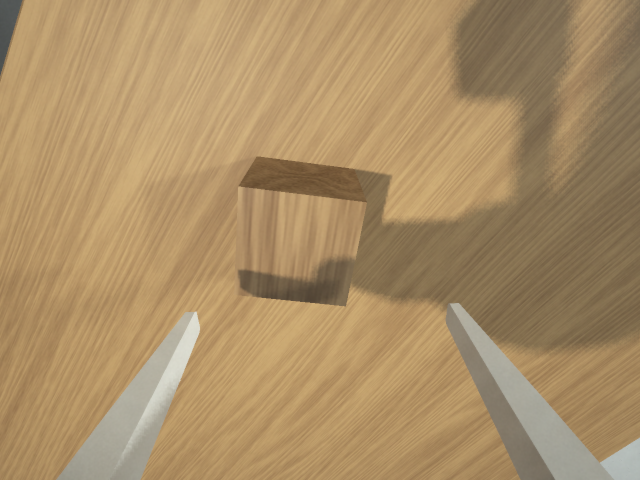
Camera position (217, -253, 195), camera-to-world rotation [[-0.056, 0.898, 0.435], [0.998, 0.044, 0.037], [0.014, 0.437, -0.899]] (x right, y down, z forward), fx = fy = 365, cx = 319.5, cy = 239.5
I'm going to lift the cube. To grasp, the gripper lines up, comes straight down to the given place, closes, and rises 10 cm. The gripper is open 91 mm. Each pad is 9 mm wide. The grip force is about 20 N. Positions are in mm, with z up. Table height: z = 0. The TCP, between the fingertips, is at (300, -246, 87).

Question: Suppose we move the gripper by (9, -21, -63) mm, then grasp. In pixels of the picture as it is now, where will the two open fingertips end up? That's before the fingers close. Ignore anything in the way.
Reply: (193, 256) and (365, 251)

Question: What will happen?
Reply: It's held firmly, and lifts cleanly.
